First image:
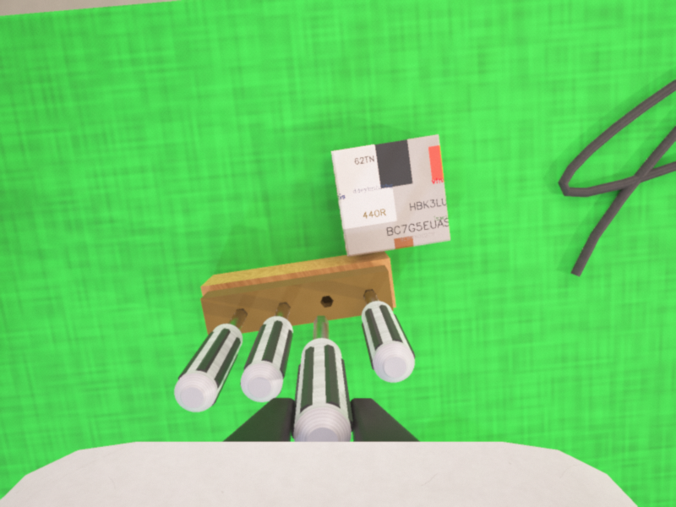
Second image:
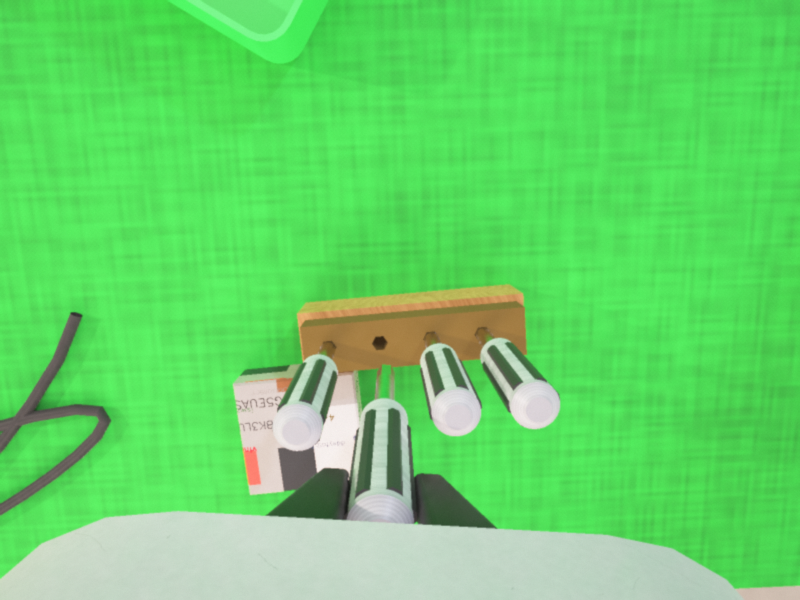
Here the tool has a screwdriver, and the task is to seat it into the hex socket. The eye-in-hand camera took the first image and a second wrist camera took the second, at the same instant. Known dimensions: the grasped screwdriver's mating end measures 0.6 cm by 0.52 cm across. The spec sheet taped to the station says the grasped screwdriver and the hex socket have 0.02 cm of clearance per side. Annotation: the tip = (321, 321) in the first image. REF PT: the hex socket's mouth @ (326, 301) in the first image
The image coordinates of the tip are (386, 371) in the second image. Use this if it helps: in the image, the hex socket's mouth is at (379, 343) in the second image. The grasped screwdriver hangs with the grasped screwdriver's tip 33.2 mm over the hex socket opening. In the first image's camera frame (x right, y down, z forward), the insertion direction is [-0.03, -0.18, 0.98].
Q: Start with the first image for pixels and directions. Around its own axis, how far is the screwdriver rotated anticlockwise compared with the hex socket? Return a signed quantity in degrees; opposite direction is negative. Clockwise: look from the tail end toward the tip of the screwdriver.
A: -9

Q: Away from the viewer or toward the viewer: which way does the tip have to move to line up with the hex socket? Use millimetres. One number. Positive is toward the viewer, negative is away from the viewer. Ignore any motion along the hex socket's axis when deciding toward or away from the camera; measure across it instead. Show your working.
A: The first image: tip at (321, 321), hex socket at (326, 301)
The second image: tip at (386, 371), hex socket at (379, 343)
Let g be the gap along the axis, d the offset away from the first image's camera, and s the offset to the right in the first image
s ≈ -2.5 mm
In the first image it looks 8.0 mm out along the axis: 0.28 g + 0.96 d + 0.02 s = 8.0
In the second image it looks 9.6 mm out along the axis: 0.25 g - 0.97 d - 0.03 s = 9.6
Solving: g = 33.1 mm, d = -1.3 mm
Answer: -1.3

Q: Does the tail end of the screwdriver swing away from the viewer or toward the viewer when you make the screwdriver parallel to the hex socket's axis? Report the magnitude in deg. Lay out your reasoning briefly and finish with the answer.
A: Tip at (321, 321)
50 mm back along its center line: (321, 370)
If it were straight, that would be at (319, 375)
The difference has a component of 5.2 px toward the viewer
At about 3.17 px/mm, that's 5.2 / 3.17 = 1.6 mm
Its tail end leans asin(1.6 / 50) = 2° that way, so its tip points away from the viewer
Answer: 2° away
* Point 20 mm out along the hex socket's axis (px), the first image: (327, 314)
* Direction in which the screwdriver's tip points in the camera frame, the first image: [-0.04, -0.14, 0.99]
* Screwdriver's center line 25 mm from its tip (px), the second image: (384, 400)
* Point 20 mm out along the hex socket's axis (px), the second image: (379, 357)
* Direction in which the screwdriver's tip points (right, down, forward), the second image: [-0.01, -0.21, 0.98]
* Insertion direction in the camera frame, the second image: [-0.03, -0.17, 0.98]
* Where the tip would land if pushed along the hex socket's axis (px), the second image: (385, 346)
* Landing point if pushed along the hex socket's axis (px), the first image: (321, 299)

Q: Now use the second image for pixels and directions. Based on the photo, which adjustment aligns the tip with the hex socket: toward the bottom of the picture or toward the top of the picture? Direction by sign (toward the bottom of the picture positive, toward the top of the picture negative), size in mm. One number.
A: -1.4

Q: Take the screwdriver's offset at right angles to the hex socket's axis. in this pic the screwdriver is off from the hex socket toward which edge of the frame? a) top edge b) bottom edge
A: b
